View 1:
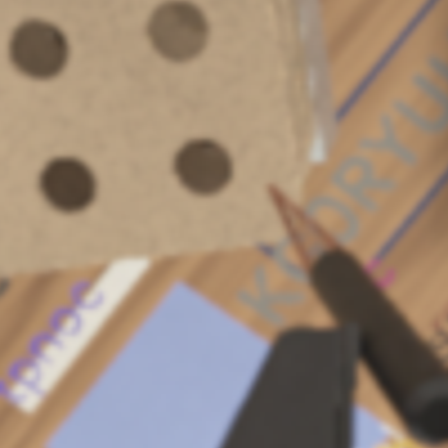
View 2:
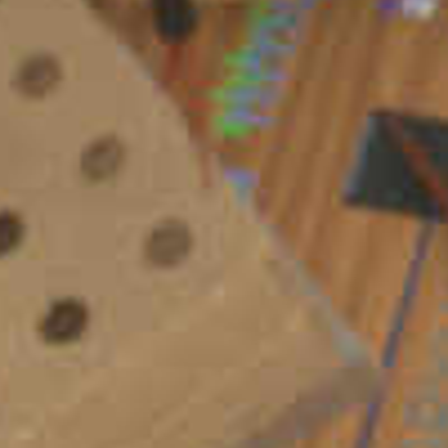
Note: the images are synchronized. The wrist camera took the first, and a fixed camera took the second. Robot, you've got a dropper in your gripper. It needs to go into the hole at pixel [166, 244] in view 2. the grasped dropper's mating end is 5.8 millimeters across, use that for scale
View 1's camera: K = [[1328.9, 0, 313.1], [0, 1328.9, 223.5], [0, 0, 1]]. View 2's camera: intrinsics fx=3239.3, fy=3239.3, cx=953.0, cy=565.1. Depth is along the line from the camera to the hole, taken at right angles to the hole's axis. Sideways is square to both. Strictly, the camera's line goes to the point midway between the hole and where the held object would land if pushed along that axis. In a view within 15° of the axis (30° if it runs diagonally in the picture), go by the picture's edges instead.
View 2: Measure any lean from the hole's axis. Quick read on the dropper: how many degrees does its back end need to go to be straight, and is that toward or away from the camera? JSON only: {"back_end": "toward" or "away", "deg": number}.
{"back_end": "toward", "deg": 2}
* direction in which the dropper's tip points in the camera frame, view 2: [-0.08, 0.51, 0.86]
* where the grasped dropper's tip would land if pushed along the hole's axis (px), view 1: [274, 171]
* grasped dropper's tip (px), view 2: [209, 194]
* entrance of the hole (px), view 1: [202, 168]
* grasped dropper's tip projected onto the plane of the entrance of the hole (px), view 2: [224, 214]
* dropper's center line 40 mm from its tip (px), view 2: [176, 26]
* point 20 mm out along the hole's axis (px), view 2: [120, 186]
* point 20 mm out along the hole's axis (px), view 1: [182, 213]
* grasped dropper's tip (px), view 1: [270, 186]
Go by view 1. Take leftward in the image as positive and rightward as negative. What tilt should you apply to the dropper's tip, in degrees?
-13°
